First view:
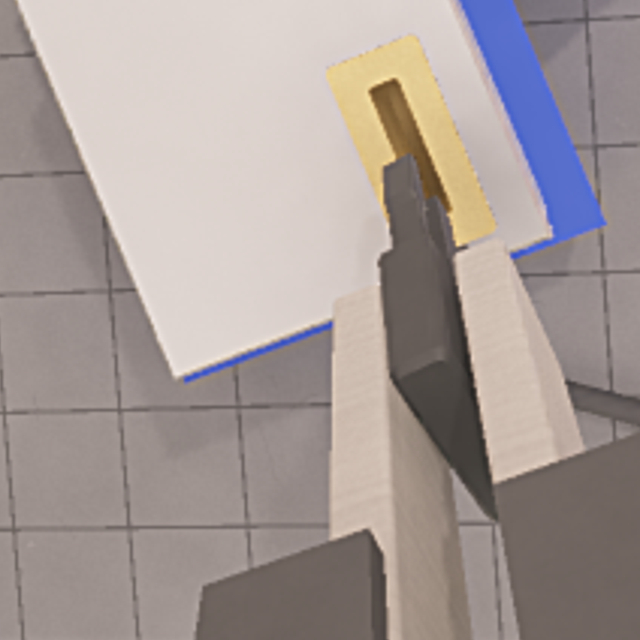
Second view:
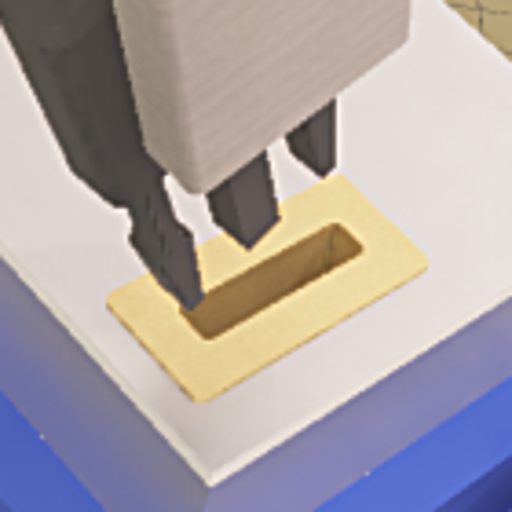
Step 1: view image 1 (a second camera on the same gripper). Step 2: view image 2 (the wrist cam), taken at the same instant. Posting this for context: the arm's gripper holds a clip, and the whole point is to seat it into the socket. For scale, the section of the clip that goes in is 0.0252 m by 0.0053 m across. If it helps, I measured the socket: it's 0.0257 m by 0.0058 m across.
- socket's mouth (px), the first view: (410,150)
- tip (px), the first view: (428,211)
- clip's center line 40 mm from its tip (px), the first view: (463,398)
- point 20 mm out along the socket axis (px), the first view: (404,177)
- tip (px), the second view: (247,223)
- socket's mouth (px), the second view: (274,278)
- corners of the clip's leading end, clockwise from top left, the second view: (155,282), (303,136), (339,165), (190,313)
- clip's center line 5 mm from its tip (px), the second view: (241,198)
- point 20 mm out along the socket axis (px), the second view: (307,151)
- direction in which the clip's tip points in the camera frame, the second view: [0.10, 0.24, 0.97]
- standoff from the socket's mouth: 14.3 mm
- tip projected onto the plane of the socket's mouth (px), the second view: (228,310)
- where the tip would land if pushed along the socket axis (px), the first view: (430,189)
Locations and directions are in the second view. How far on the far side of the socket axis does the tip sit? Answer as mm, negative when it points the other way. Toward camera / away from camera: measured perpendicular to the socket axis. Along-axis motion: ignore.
-6.4
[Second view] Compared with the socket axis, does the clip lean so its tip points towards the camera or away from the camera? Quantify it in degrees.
away, 17°
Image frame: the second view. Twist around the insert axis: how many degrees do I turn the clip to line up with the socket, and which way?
5°, clockwise
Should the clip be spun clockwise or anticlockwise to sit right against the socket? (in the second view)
clockwise
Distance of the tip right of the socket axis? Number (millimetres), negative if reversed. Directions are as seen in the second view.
-4.4
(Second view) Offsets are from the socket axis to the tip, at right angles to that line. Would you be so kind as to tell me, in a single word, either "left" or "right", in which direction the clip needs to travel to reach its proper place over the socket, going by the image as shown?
right
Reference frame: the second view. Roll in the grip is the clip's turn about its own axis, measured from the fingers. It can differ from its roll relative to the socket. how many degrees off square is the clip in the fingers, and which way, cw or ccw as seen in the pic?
5° ccw
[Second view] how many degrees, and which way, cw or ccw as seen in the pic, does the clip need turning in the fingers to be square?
5° cw
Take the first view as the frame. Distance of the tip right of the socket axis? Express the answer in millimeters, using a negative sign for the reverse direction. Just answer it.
+3.6
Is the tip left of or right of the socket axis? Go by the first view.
right
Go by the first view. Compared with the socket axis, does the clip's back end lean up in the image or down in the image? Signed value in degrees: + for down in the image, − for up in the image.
+20
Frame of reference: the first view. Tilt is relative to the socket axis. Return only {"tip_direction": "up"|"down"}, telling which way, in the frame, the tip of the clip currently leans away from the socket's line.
{"tip_direction": "up"}
